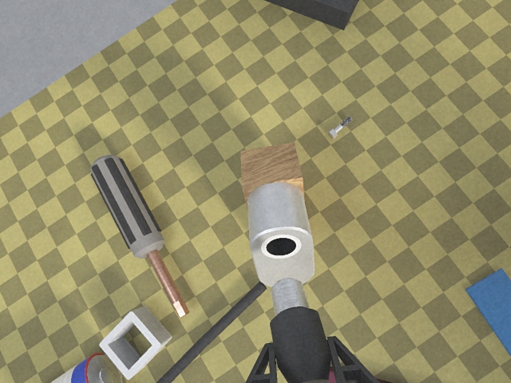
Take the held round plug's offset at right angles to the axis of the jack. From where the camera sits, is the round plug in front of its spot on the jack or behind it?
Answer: in front
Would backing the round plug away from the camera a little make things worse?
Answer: No
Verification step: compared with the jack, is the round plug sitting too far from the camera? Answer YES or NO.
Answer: NO
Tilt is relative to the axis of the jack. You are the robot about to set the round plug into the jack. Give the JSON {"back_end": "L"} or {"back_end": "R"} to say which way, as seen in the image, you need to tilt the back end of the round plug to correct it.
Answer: {"back_end": "L"}
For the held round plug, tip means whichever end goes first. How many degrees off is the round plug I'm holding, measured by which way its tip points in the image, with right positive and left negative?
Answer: -5.7°
